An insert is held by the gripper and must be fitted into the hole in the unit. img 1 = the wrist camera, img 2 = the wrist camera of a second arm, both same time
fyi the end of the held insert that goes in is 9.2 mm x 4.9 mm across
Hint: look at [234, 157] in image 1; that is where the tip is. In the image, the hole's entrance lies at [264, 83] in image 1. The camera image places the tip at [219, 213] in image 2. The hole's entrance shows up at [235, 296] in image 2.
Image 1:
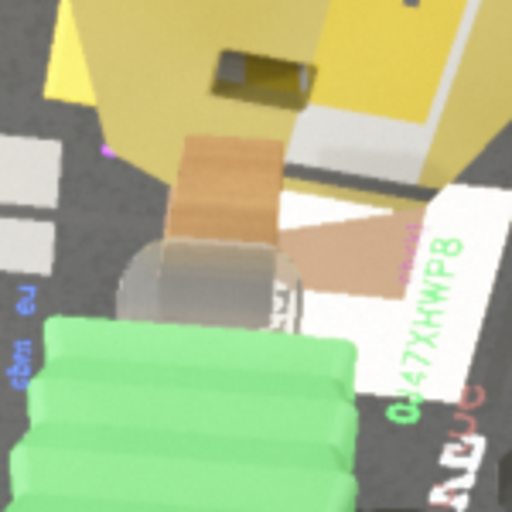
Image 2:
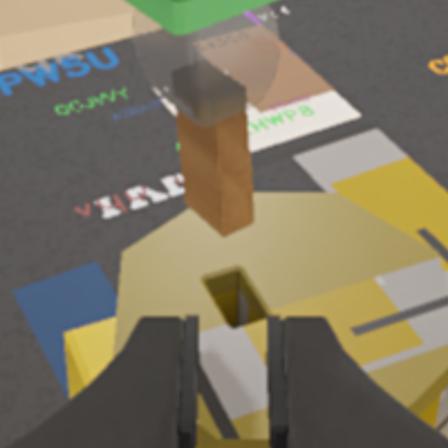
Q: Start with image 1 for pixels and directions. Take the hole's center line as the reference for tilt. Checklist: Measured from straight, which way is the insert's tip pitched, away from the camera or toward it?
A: The tip is pitched 2° toward the camera.

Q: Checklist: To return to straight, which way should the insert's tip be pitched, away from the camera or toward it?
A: The tip should be pitched 2° away from the camera.

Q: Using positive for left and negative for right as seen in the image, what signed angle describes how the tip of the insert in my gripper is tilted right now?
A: -5°

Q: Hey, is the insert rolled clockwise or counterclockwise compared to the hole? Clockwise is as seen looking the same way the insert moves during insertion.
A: Counterclockwise

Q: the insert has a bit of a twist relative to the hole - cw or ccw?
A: ccw

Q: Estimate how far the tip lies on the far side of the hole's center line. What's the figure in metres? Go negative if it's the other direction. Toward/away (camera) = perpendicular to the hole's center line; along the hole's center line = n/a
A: 0.0005

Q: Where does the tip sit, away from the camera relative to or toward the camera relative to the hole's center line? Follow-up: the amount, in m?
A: Away, 0.0005 m

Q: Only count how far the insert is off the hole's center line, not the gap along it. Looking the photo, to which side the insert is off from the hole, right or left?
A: Left

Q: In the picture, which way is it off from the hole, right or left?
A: left
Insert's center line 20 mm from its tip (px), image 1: [215, 302]
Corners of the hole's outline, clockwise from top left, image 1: [222, 50], [319, 68], [306, 115], [210, 98]
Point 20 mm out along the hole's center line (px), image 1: [270, 201]
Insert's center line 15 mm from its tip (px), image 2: [211, 114]
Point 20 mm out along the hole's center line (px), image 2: [238, 176]
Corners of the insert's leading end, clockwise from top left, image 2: [185, 204], [215, 190], [254, 223], [223, 238]
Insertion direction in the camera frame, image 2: [-0.02, 0.85, 0.53]
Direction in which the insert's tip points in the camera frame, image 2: [0.06, 0.87, 0.49]
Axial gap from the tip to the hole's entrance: 0.0123 m
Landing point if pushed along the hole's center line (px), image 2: [218, 284]
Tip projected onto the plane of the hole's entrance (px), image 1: [233, 88]

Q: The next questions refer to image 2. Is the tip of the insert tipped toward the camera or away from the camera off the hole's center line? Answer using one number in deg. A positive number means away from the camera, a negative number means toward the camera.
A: -3

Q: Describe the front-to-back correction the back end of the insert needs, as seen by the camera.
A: Leaning toward the camera
